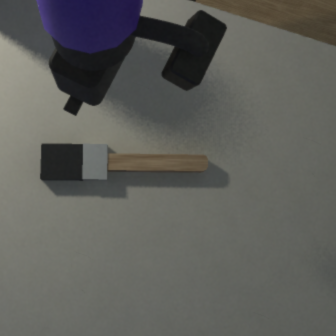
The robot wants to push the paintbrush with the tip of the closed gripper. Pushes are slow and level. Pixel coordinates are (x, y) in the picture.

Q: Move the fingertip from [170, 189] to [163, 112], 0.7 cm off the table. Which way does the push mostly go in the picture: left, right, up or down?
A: up

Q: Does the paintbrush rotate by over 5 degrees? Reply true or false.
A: true
